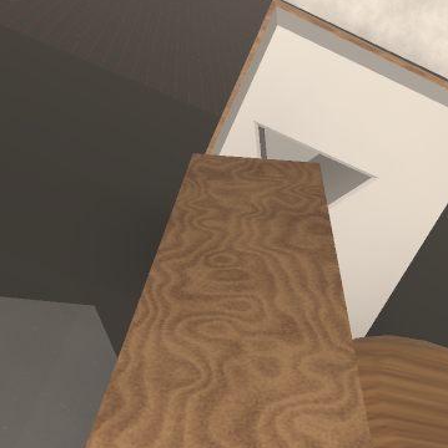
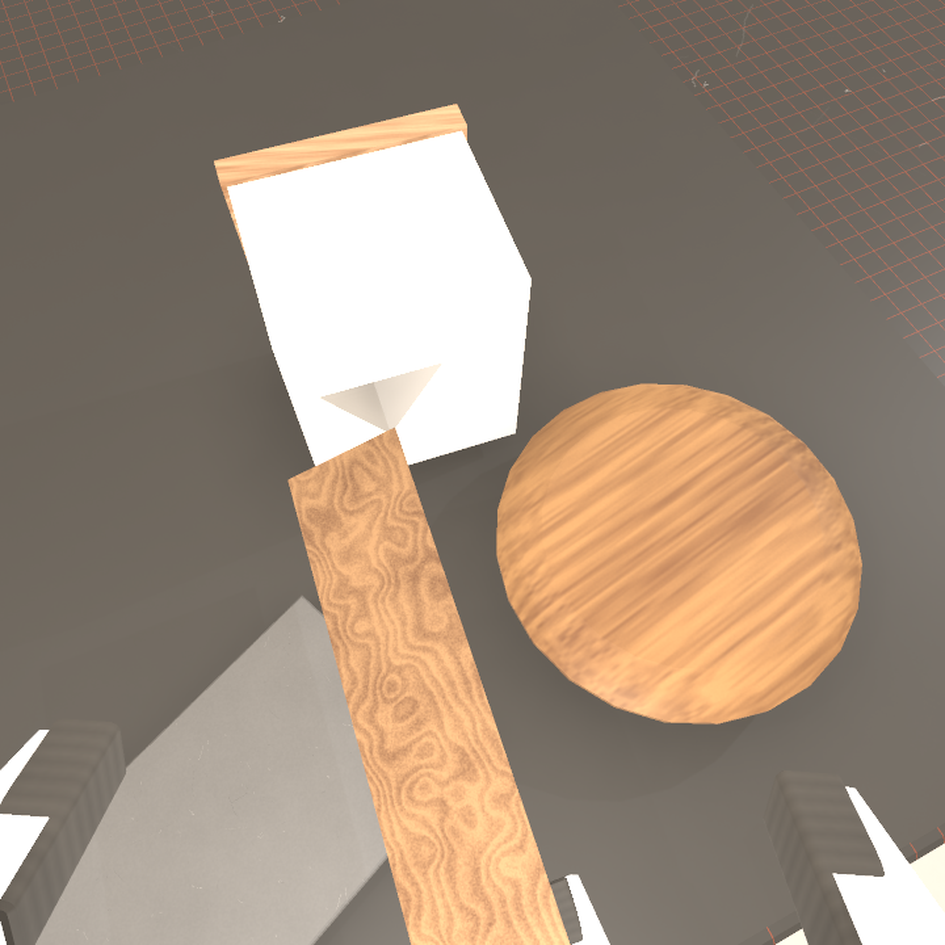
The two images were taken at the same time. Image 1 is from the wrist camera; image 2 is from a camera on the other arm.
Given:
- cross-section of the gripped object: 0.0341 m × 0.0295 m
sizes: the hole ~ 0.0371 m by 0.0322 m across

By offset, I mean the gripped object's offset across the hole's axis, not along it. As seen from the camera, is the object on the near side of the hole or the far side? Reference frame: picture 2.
far
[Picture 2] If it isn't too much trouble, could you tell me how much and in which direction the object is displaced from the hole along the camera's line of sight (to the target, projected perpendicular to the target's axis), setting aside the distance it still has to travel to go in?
2 mm away from the camera
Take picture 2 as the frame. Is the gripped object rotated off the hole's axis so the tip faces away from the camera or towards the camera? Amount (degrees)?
towards, 0.5°
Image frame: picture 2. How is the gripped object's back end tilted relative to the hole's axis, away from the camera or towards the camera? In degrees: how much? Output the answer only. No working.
away, 0.5°
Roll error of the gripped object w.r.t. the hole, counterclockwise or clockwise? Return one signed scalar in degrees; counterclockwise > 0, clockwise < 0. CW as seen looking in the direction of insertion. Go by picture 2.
+20.5
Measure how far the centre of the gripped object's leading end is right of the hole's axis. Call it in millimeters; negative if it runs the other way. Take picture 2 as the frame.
-14
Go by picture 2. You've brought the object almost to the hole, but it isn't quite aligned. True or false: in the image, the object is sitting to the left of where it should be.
True
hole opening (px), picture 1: (299, 184)
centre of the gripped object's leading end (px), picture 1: (253, 192)
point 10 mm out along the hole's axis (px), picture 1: (301, 196)
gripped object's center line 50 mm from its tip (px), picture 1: (247, 273)
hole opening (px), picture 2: (385, 401)
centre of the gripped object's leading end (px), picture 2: (356, 465)
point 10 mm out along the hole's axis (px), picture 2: (395, 429)
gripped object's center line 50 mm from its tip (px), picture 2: (407, 629)
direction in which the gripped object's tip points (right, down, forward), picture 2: [-0.32, -0.85, 0.42]
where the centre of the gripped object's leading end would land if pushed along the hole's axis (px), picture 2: (342, 418)
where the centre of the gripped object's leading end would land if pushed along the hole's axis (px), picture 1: (255, 174)
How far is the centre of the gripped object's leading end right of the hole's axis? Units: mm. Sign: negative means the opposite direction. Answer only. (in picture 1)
-13
